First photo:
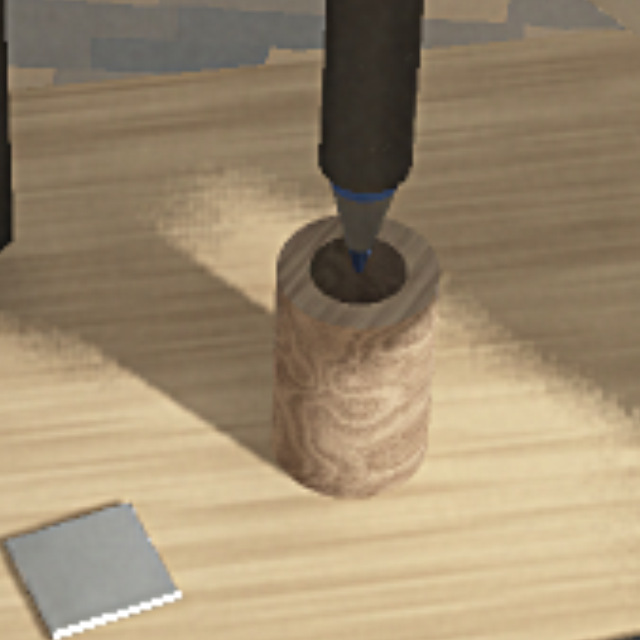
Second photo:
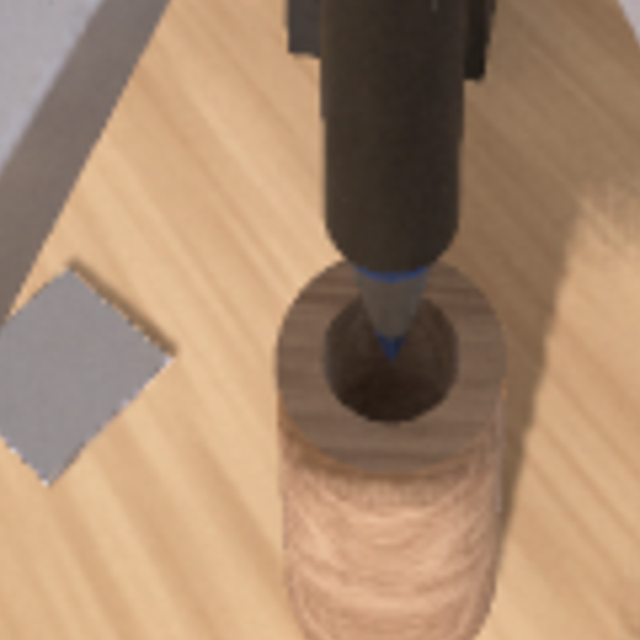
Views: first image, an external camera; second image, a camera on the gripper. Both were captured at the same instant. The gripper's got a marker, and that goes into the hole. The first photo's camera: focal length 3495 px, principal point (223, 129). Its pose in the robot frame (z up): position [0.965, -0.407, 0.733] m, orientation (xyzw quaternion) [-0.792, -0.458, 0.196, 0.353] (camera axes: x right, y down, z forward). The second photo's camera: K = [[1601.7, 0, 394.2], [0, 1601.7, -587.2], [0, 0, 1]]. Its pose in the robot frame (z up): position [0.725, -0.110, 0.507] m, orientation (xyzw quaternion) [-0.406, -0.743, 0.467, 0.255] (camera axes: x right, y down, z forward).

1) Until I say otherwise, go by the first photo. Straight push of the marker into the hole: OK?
Yes. It's lined up and straight, so guide it straight in.
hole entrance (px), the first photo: (358, 269)
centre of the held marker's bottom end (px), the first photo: (358, 269)
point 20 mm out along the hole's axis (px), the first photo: (363, 181)
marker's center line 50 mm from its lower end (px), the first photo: (372, 40)
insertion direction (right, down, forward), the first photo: [-0.01, 0.74, 0.67]
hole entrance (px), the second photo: (390, 353)
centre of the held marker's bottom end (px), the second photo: (391, 352)
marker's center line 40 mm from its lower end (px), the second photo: (392, 111)
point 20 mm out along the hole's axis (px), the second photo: (390, 238)
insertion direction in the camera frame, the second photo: [0.00, 0.90, 0.43]
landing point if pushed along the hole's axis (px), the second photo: (391, 353)
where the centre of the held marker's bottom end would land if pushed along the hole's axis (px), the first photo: (358, 269)
